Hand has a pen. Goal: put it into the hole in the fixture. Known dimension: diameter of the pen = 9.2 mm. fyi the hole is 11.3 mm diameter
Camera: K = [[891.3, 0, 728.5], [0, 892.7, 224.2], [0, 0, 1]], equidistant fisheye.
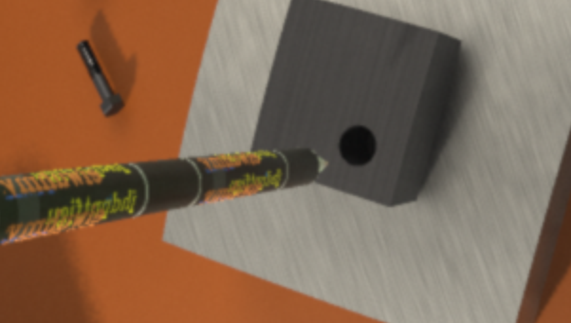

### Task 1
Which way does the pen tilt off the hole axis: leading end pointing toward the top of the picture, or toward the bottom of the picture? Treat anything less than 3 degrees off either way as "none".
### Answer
none
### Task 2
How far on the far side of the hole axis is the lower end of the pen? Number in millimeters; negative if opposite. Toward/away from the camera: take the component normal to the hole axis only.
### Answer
4.2
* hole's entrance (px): (357, 145)
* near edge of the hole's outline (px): (376, 144)
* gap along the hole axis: 12.5 mm
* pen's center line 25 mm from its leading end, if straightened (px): (284, 167)
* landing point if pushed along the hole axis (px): (344, 161)
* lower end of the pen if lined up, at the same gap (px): (340, 146)
